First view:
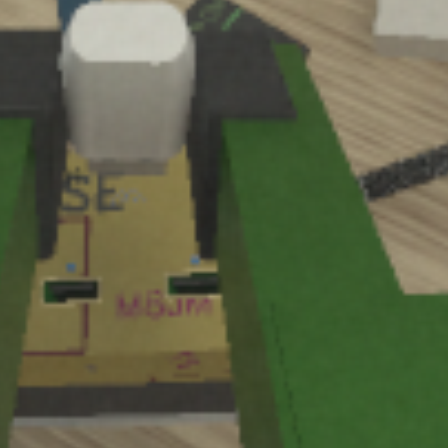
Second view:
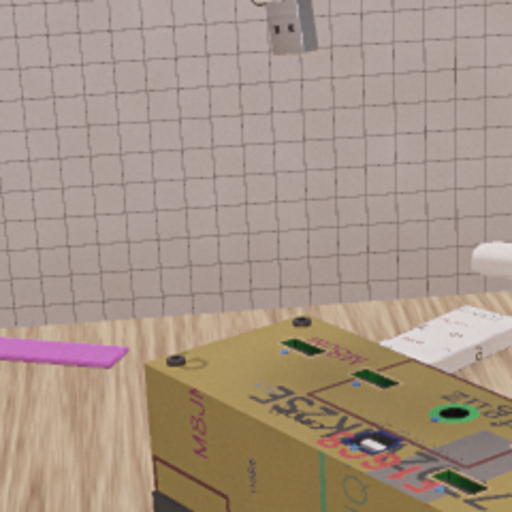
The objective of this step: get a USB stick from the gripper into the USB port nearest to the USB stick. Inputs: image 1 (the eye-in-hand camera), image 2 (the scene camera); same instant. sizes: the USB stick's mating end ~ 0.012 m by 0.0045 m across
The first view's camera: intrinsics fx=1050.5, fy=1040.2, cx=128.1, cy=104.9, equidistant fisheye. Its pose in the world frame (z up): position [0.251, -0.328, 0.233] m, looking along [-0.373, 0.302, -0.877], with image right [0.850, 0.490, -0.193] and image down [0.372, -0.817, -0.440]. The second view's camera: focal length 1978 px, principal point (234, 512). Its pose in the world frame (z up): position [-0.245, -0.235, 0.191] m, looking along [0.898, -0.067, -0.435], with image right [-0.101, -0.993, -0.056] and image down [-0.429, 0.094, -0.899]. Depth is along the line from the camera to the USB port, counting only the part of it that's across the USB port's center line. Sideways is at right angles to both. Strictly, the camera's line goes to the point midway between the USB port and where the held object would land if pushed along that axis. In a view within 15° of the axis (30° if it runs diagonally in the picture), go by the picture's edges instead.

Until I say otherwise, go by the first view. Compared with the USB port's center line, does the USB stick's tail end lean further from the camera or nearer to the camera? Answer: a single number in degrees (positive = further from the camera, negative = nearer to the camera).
-5

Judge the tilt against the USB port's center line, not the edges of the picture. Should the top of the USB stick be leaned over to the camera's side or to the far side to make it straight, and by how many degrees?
To the far side, 5 degrees.

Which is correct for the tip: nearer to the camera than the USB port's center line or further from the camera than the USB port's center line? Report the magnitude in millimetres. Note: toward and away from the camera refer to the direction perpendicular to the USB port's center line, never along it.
0.5 mm nearer

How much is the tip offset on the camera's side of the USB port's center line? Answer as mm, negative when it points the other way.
0.5

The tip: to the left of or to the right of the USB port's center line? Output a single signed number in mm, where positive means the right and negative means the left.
-1.3

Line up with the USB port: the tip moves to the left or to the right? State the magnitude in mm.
1.3 mm right

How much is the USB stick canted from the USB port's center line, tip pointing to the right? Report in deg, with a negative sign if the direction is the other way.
-10

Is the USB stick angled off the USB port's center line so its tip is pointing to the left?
Yes
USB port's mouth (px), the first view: (195, 284)
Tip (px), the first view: (127, 161)
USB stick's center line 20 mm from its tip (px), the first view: (127, 103)
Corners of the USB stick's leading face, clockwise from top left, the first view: (88, 147), (166, 148), (166, 175), (87, 174)
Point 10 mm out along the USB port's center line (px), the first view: (189, 270)
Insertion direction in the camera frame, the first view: [0.19, 0.44, 0.88]
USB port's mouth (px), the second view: (302, 347)
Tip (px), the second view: (296, 53)
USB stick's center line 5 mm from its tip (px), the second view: (292, 30)
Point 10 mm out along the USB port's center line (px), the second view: (300, 307)
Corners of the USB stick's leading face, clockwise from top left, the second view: (272, 56), (288, 52), (320, 50), (303, 53)
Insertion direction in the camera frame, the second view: [0.06, 0.90, 0.44]
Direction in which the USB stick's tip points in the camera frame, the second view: [0.16, 0.95, 0.28]
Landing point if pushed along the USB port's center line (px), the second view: (308, 347)
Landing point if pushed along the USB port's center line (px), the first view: (191, 289)

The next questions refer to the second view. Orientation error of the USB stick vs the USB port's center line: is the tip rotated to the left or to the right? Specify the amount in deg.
6° right

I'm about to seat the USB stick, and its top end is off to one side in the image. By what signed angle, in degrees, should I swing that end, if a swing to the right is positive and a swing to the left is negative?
6°
